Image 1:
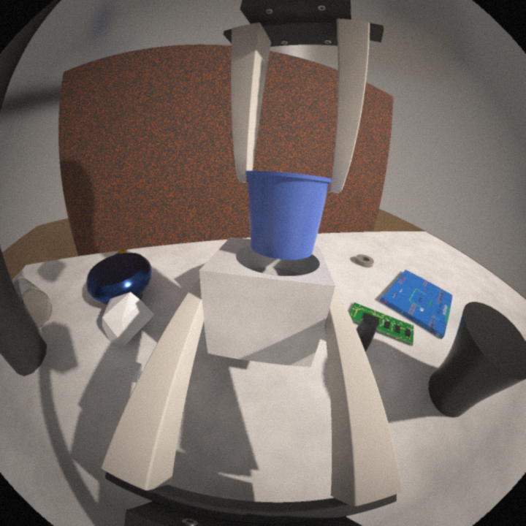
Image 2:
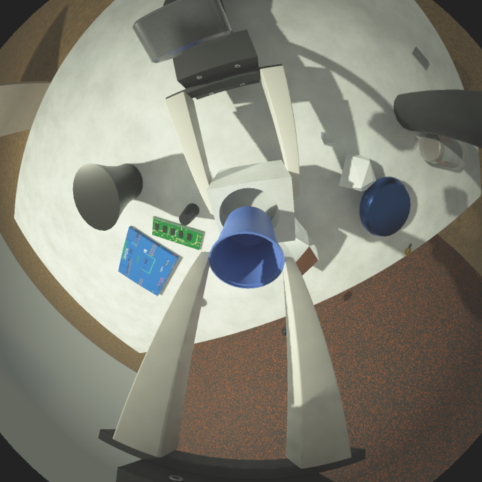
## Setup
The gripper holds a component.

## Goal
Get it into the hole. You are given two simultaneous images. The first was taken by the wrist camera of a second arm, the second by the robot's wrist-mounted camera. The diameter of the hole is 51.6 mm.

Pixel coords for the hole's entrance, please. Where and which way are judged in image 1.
(278, 257)
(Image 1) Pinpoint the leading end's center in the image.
(281, 247)
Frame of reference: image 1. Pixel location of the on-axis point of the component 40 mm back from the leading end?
(287, 184)
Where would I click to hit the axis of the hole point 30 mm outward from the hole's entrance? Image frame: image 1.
(282, 208)
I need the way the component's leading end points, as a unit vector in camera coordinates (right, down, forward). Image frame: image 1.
[-0.07, 0.91, 0.40]
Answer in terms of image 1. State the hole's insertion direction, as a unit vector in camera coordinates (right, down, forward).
[-0.07, 0.92, 0.39]
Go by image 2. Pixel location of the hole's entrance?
(249, 216)
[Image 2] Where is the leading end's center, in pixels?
(248, 227)
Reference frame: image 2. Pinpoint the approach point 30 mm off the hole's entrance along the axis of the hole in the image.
(247, 236)
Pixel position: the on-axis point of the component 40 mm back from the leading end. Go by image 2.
(246, 257)
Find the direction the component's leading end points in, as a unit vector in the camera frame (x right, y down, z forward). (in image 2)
[0.06, -0.59, 0.81]
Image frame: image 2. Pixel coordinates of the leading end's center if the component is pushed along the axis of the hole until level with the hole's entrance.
(248, 224)
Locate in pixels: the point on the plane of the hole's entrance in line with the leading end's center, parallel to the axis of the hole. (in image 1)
(281, 252)
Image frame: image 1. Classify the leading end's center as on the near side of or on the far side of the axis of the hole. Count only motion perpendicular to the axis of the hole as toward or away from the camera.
far side
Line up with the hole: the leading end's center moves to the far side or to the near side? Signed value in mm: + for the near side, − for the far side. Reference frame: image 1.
8.6
